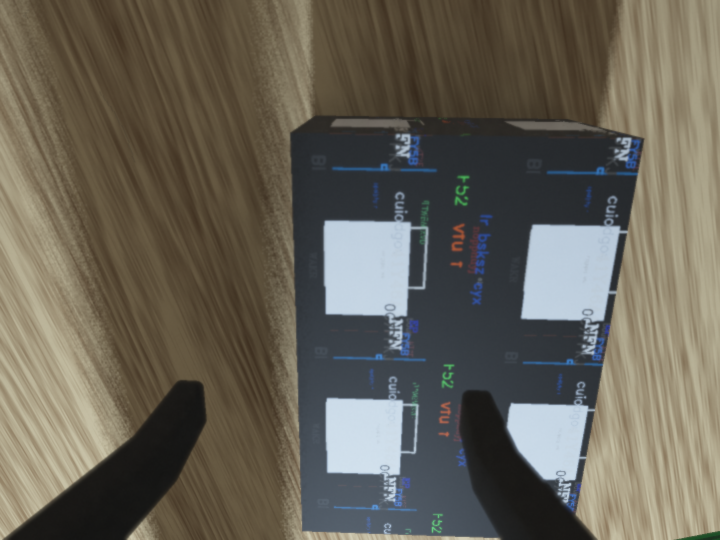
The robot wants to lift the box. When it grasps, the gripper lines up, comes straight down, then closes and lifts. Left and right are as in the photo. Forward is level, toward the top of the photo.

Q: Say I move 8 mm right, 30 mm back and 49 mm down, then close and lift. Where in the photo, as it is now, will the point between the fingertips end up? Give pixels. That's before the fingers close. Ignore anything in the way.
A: [364, 401]

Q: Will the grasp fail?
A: Yes.

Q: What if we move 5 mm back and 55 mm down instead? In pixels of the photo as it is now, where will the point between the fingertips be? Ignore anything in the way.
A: [344, 333]

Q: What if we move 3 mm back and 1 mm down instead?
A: [332, 416]

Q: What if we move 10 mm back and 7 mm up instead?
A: [330, 453]

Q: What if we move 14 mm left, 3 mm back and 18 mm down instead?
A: [291, 381]

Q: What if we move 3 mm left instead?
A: [320, 408]

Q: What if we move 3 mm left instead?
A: [322, 408]

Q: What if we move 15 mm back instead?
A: [333, 455]

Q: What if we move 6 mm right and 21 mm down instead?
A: [356, 368]
